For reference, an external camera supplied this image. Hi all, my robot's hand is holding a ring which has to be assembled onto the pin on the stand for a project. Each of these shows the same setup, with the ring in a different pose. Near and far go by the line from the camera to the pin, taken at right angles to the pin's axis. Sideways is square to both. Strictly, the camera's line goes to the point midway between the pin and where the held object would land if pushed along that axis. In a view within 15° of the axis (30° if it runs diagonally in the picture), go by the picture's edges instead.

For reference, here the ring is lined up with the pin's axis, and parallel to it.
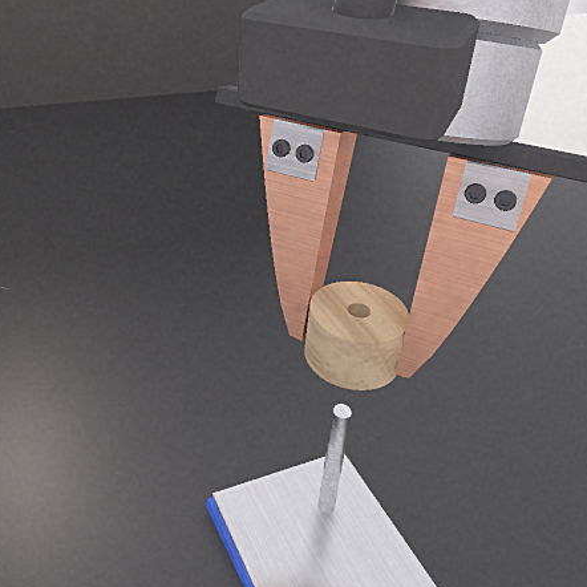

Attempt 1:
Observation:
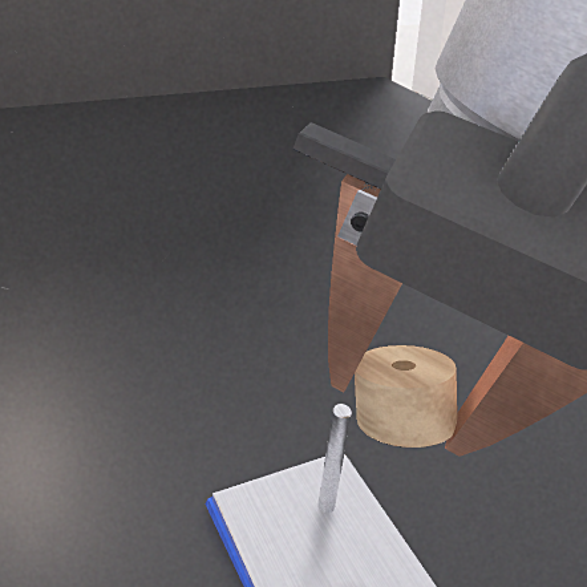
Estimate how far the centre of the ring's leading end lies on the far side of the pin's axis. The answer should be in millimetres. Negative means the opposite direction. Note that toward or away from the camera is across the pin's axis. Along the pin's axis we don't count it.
-8.7
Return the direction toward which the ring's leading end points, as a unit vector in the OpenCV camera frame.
[0.10, 0.98, 0.19]

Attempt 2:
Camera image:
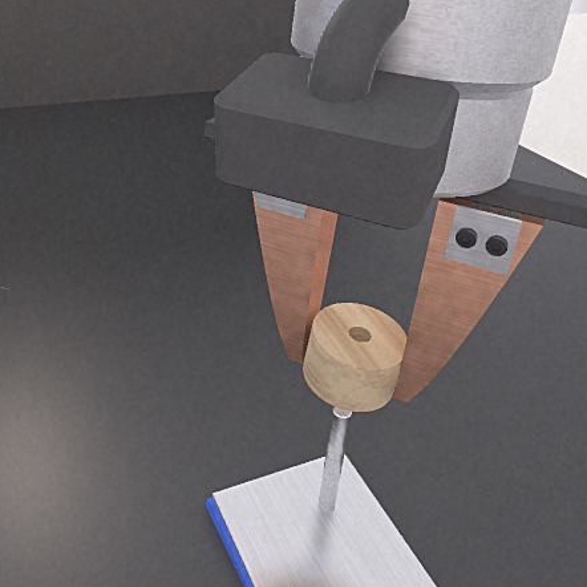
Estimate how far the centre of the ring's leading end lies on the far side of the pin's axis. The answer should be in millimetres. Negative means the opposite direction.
1.2
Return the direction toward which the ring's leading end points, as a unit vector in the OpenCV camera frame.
[-0.09, 0.84, 0.53]
